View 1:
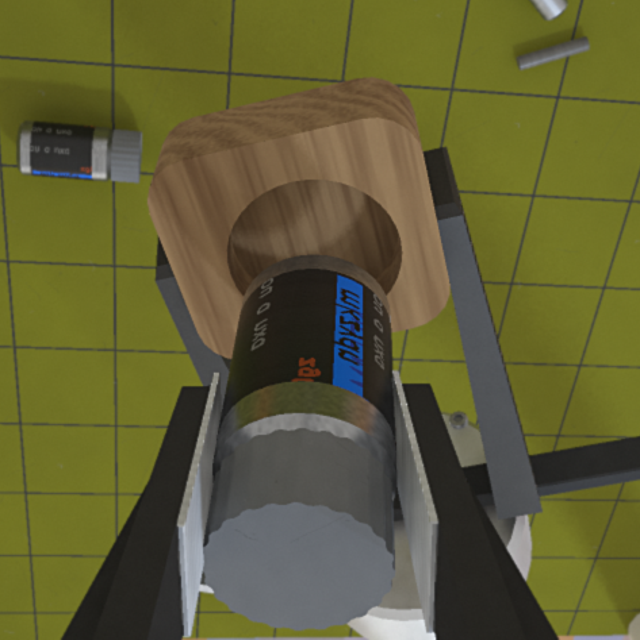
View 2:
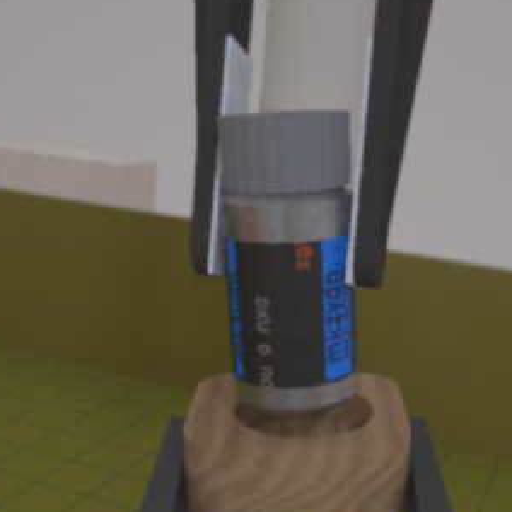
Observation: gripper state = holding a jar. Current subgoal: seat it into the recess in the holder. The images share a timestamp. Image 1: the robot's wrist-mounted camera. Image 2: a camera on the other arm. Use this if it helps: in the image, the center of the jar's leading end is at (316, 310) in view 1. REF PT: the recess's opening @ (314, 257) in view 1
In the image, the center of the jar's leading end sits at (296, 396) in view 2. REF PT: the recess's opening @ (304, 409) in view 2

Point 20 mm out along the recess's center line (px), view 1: (314, 330)
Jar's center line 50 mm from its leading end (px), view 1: (298, 554)
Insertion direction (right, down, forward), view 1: [0.00, -0.57, 0.82]
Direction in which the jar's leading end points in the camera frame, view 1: [0.04, -0.57, 0.82]
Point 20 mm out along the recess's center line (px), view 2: (304, 314)
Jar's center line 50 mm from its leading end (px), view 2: (284, 127)
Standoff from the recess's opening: 5.5 mm
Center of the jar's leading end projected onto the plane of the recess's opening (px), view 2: (297, 422)
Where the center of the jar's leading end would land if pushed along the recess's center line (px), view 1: (316, 291)
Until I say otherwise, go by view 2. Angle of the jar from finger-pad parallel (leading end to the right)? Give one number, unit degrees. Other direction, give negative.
3
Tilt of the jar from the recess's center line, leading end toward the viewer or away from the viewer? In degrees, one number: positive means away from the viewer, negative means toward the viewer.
0
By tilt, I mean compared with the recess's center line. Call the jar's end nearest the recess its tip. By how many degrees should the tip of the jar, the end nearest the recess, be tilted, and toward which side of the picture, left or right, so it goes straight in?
2° to the left
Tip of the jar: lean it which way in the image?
Left
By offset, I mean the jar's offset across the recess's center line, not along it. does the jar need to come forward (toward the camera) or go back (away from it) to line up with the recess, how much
back, 6.6 mm
